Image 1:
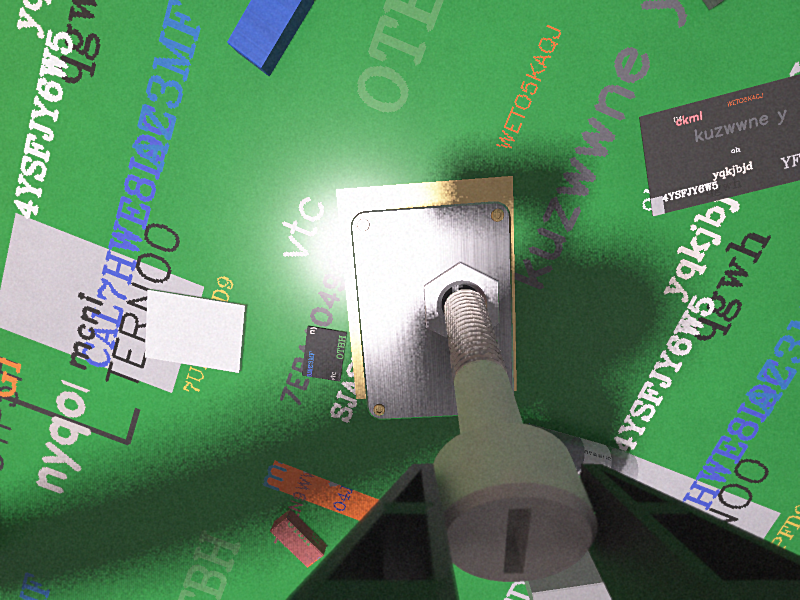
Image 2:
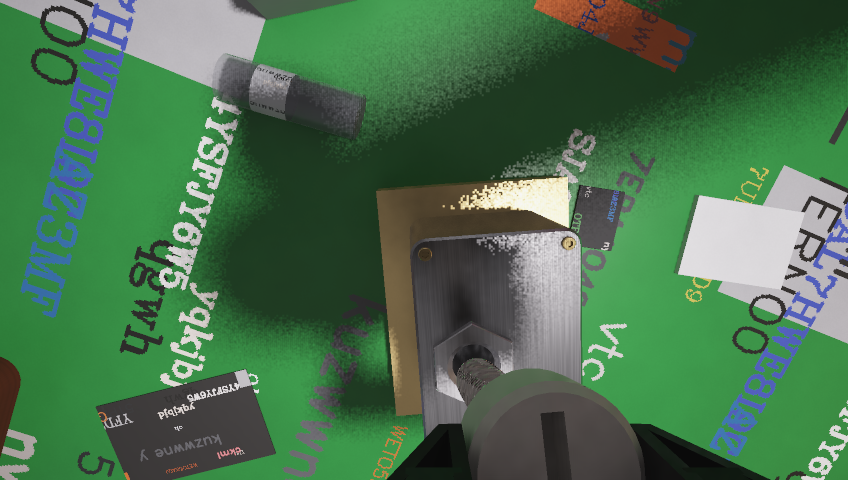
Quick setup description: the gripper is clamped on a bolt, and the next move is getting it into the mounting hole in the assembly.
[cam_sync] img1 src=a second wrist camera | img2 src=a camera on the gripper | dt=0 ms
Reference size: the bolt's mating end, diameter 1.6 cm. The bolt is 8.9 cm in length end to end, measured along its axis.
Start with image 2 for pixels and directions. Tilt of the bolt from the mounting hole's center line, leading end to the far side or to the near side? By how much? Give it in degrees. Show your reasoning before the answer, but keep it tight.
Leading end at (477, 379)
50 mm back along its center line: (507, 415)
If it were straight, that would be at (507, 477)
The difference has a component of 52.6 px to the near side
At about 3.53 px/mm, that's 52.6 / 3.53 = 14.9 mm
Its rear end leans asin(14.9 / 50) = 17° that way, so its leading end points to the far side
Final answer: far side, 17 deg
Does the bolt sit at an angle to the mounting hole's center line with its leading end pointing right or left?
left
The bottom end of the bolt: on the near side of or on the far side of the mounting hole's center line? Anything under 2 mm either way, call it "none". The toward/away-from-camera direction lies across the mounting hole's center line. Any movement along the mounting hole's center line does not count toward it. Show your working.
Image 2: leading end at (477, 379), mounting hole at (474, 366)
Image 1: leading end at (464, 306), mounting hole at (461, 305)
Let g be the gap along the axis, d the offset away from image 2's camera, and s the offset to the right in image 2
s ≈ -0.3 mm
In image 2 it looks 4.5 mm out along the axis: 0.47 g + 0.88 d = 4.5
In image 1 it looks 0.9 mm out along the axis: 0.23 g - 0.94 d - 0.24 s = 0.9
Solving: g = 7.7 mm, d = 1.0 mm
Final answer: none
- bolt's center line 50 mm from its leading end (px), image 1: (484, 397)
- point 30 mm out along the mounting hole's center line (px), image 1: (472, 323)
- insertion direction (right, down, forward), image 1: [0.03, -0.19, 0.98]
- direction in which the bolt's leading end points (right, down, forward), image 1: [0.03, -0.48, 0.88]
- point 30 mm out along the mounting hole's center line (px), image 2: (488, 411)
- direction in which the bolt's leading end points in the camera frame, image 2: [-0.03, 0.13, 0.99]
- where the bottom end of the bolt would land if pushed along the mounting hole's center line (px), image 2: (474, 369)
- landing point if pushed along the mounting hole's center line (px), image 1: (461, 302)
